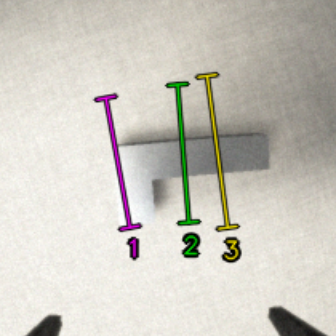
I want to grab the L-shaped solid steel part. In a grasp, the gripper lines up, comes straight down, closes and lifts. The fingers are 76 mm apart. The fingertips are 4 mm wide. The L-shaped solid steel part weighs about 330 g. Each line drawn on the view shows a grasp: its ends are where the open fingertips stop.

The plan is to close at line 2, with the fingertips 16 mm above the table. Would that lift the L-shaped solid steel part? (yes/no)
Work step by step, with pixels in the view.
Open fingertips: (177, 84) and (188, 222)
Way in: clear.
The fingers overlap it by 5 mm from their tips.
Width at the pads: 18 mm
Once gripped, the pads press on it head-on.
Weight: about 330 g
Center of mass: (178, 165), 6 mm horizontally from the middle of where it's gripped
The pads can hold that.
Answer: yes
